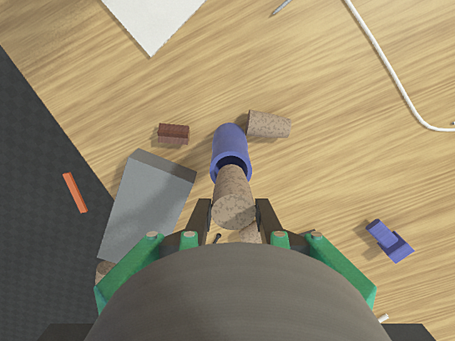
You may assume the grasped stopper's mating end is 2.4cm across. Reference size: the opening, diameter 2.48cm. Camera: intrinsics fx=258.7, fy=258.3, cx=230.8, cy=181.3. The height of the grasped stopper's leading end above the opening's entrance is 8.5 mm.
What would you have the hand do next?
Tilt the grasped stopper's back end 7 degrees closer to the camera, pivoting on its tip. Then push it straight in.
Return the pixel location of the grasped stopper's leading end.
[230, 176]
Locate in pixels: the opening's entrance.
[230, 171]
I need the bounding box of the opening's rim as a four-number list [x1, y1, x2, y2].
[213, 155, 247, 186]
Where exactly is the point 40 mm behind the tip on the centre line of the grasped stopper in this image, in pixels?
[233, 211]
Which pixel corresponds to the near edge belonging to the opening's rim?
[230, 155]
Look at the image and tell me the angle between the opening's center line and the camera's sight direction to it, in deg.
22 degrees
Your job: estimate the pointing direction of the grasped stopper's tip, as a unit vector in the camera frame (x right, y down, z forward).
[-0.04, -0.51, 0.86]
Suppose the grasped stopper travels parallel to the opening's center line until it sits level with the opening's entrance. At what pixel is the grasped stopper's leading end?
[230, 172]
